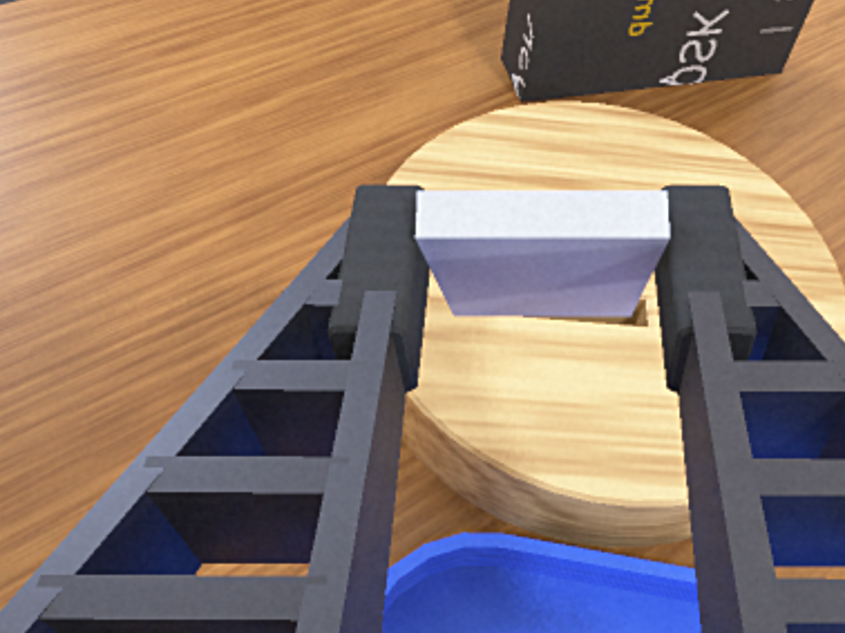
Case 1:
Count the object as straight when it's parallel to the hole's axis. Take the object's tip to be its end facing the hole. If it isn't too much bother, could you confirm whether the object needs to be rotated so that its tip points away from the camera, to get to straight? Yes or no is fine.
No
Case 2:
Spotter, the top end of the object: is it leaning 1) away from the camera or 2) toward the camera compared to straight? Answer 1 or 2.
2
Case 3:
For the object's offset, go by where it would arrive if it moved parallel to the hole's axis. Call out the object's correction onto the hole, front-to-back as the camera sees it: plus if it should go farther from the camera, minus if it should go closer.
+31.5 mm
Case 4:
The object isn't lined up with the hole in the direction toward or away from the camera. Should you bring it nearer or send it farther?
Farther
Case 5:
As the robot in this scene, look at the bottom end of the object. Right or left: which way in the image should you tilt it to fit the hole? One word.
left
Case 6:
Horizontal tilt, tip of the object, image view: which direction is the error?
Right
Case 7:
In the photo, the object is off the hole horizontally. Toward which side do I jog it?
The right side
